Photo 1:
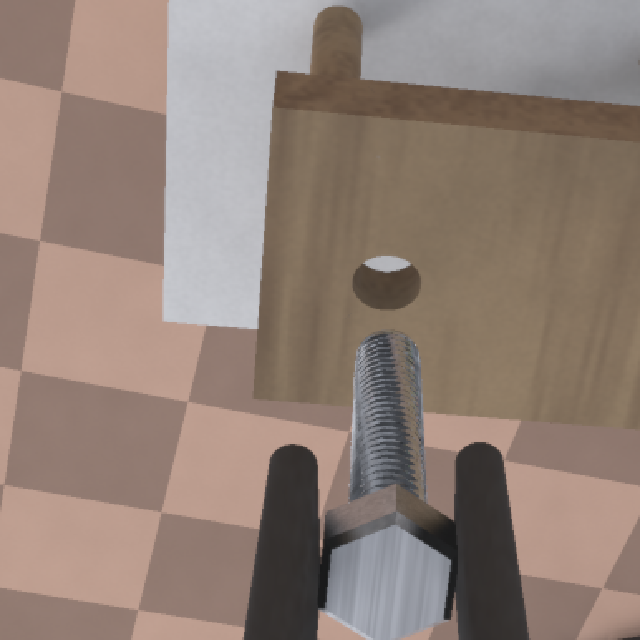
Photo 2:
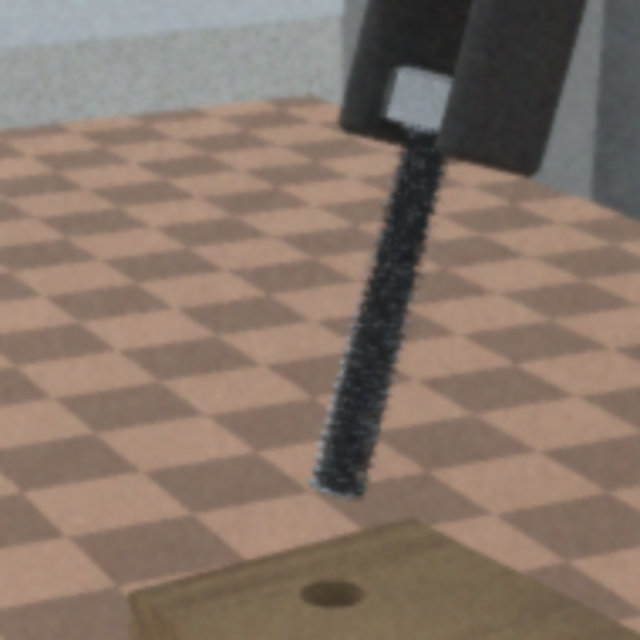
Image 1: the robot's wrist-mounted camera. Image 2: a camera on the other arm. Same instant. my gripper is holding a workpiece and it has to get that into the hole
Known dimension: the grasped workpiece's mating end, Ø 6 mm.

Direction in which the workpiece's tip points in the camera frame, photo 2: [-0.23, 0.93, 0.28]
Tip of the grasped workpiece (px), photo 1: (387, 358)

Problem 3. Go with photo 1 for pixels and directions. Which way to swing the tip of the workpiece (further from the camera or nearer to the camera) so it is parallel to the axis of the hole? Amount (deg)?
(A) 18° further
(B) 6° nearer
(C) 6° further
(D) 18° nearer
D
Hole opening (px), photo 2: (333, 594)
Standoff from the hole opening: 10.8 mm
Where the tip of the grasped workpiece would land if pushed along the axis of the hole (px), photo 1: (388, 283)
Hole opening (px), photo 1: (386, 283)
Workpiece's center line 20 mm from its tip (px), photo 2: (389, 287)
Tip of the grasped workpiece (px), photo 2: (335, 492)
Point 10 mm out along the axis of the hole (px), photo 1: (385, 352)
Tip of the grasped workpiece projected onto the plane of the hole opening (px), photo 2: (334, 594)
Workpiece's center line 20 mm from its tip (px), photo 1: (387, 457)

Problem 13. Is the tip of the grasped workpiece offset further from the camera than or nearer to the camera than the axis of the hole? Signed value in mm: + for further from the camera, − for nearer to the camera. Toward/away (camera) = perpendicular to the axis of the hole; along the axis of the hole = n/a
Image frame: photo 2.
-0.1
